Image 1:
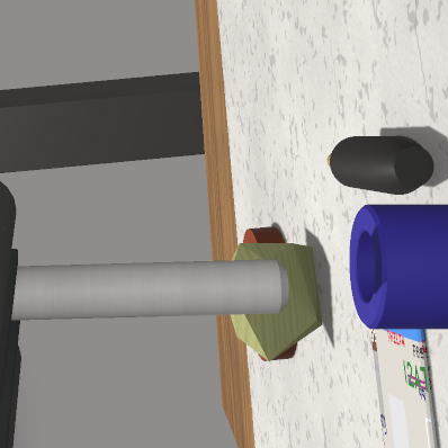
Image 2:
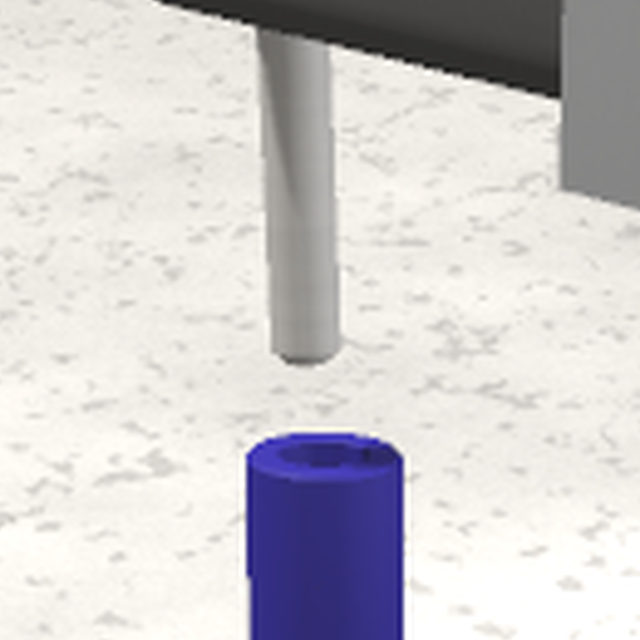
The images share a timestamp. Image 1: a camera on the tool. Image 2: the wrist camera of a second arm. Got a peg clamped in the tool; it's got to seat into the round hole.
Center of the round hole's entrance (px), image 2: [324, 453]

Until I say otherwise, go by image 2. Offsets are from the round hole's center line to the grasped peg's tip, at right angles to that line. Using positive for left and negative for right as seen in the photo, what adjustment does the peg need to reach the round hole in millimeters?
-1.4 mm

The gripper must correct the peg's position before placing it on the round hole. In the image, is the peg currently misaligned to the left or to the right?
To the left
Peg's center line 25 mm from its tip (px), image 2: [294, 55]
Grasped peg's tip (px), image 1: [285, 285]
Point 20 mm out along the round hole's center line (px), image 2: [322, 218]
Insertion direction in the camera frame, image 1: [1.00, 0.00, 0.00]

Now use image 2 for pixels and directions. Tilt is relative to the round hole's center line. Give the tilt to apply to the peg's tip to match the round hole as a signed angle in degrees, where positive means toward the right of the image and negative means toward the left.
-2°

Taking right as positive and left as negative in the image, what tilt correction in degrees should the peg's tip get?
-2°
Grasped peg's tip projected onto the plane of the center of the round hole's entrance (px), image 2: [307, 459]
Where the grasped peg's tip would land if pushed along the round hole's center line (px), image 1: [363, 285]
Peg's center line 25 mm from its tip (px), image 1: [59, 291]
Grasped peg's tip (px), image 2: [306, 359]
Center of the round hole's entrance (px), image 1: [364, 266]
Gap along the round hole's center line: 8.6 mm

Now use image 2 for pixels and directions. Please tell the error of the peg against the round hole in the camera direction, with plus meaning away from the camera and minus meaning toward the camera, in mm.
-1.8 mm

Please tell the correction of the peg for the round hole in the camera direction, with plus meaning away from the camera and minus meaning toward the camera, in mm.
+1.8 mm
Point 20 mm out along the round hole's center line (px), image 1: [183, 266]

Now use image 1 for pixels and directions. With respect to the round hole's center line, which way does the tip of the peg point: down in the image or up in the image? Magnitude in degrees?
Up, 2 degrees
